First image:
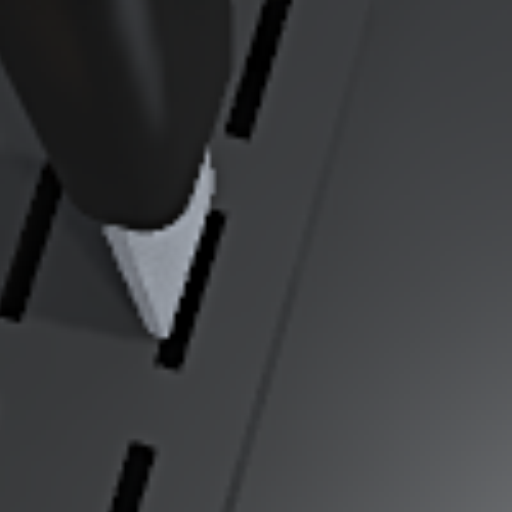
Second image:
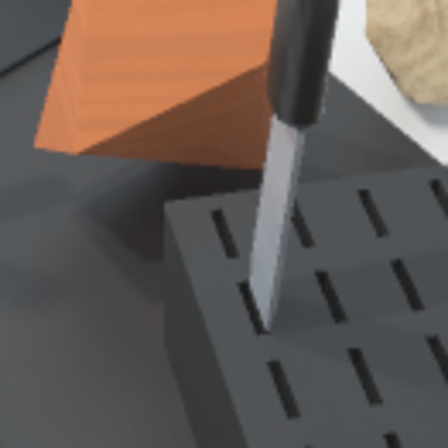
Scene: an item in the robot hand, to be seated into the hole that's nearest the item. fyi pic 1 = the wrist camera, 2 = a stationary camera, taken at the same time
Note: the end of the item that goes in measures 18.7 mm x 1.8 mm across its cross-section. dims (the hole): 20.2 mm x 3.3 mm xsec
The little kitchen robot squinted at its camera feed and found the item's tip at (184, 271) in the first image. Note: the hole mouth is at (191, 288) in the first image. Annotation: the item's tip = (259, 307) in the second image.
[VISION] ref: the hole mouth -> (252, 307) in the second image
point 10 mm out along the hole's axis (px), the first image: (195, 274)
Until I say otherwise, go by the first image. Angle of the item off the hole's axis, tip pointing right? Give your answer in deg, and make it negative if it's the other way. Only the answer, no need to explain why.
+5
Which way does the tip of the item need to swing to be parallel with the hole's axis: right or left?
left
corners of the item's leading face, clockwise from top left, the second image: (250, 286), (253, 285), (269, 330), (266, 330)
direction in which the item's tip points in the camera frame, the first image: [0.13, 0.21, 0.97]
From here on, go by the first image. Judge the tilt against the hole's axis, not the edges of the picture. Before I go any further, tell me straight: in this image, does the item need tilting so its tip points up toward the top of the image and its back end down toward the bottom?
Yes
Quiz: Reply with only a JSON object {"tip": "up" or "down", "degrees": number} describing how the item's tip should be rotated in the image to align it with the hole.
{"tip": "up", "degrees": 2}
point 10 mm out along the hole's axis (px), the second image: (253, 276)
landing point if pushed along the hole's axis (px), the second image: (259, 311)
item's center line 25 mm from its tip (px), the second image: (272, 227)
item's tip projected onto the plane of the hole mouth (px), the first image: (184, 273)
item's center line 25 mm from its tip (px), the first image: (173, 223)
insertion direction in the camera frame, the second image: [-0.05, 0.79, 0.61]
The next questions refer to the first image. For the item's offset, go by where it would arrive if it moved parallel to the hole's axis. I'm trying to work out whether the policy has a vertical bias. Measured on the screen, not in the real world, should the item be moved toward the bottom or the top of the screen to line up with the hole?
Bottom
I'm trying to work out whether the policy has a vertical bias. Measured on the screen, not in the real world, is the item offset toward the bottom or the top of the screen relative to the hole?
Top
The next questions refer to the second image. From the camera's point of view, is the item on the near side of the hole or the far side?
The near side.
